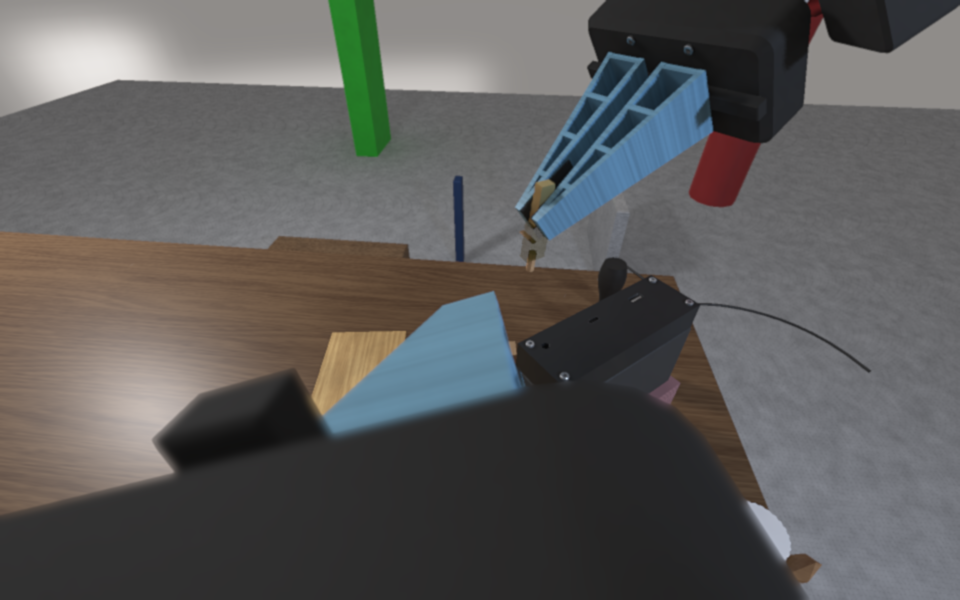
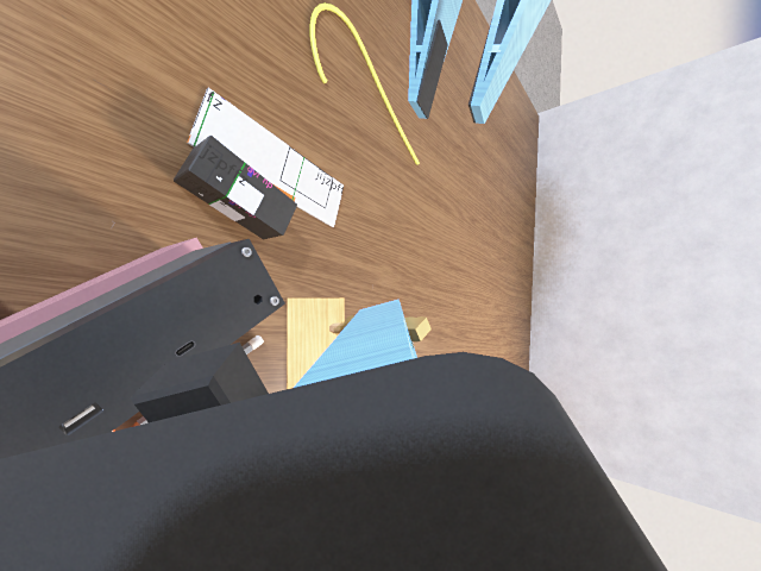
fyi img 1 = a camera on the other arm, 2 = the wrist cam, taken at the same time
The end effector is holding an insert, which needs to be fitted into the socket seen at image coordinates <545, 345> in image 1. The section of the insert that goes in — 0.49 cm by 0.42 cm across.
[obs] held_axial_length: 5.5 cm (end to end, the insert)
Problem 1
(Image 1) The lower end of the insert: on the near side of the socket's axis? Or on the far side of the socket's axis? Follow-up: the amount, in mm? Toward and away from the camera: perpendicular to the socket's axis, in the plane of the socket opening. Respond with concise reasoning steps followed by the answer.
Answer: Image 1: leading end at x=529, y=269, socket at x=545, y=345
Image 2: leading end at x=332, y=328, socket at x=258, y=299
Let g be the gap along the axis, d the offset away from image 1's camera, and s the offset to the right in image 1
s ≈ -14.9 mm
In image 1 it looks 41.5 mm out along the axis: 0.71 g + 0.71 d + 0.03 s = 41.5
In image 2 it looks 13.2 mm across the axis (down is positive): 0.98 d - 0.19 s = 13.2
Solving: g = 48.5 mm, d = 10.6 mm
=> far side, 10.6 mm

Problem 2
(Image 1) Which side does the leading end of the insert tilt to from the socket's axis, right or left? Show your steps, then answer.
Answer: Leading end at x=529, y=269
50 mm back along its center line: x=543, y=191
If it were straight, that would be at x=537, y=188
The difference has a component of 6.6 px right
At about 2.02 px/mm, that's 6.6 / 2.02 = 3.3 mm
Its rear end leans asin(3.3 / 50) = 4° that way, so its leading end points left
=> left

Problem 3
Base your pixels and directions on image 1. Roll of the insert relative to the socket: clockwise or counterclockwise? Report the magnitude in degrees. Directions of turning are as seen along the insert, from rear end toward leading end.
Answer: Unclear from this view: probably between 14° clockwise and 17° counterclockwise. I'd look again from closer, or from another side.

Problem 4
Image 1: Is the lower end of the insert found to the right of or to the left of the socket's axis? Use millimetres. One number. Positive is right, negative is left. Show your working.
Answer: Leading end at x=529, y=269, socket at x=545, y=345
Gap along the axis ≈ 48.9 mm
Pushed straight in, it lands at x=523, y=331
Its miss has a component of 23.6 px left
Scale that way ≈ 1.59 px/mm
Offset = 23.6 / 1.59 = 14.8 mm
=> -14.8

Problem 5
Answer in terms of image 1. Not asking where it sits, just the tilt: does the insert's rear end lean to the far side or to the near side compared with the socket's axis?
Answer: near side

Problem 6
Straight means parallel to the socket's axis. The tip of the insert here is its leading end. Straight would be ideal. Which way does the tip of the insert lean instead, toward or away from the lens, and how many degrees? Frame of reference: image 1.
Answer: Away from the lens, 3°
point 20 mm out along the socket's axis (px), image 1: x=549, y=322
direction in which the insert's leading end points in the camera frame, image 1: [-0.06, 0.72, 0.69]
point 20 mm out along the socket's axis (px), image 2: x=277, y=299
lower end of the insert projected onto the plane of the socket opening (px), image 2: x=277, y=322
